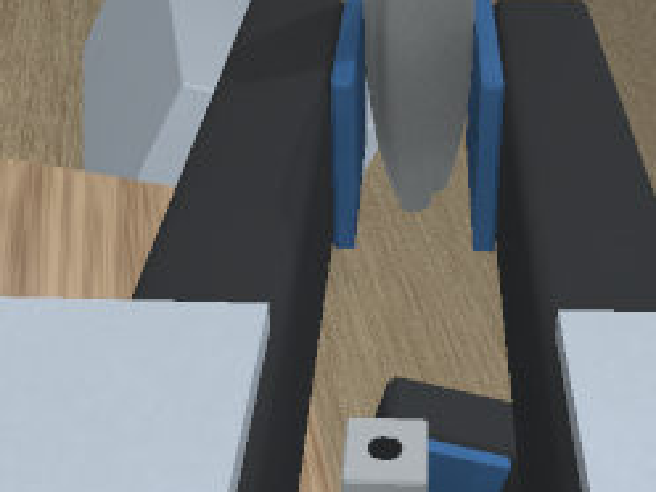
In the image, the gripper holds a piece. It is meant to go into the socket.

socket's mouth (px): x=385, y=448
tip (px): x=415, y=203
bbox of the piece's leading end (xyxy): [399, 194, 431, 212]
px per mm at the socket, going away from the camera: 5.9
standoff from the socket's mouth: 46 mm
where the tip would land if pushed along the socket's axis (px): x=411, y=448
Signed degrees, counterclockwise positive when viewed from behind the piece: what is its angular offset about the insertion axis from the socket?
+21
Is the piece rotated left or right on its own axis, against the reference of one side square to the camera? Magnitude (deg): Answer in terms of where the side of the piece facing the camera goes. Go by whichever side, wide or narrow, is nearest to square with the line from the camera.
right, 21°
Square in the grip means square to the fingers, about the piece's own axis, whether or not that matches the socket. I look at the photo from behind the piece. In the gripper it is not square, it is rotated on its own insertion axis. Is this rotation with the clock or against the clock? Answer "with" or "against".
against
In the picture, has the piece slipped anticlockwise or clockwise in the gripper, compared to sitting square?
anticlockwise
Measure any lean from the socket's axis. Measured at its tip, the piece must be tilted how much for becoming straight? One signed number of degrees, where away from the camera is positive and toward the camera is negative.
-7°
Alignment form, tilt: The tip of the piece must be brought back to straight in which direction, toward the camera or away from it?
The tip must be brought back 7° toward the camera.
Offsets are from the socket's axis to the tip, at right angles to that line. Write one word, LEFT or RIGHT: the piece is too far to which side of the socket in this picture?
RIGHT
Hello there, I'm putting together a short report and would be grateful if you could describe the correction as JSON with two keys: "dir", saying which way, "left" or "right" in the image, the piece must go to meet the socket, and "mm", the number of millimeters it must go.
{"dir": "left", "mm": 4}
